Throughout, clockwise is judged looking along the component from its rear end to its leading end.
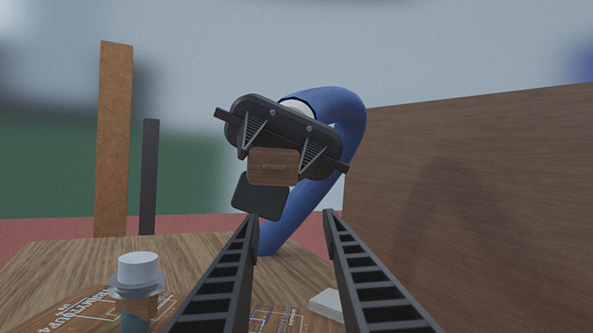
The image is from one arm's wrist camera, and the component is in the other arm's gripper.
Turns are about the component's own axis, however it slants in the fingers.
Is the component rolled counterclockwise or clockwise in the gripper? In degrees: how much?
Clockwise, 20.0°
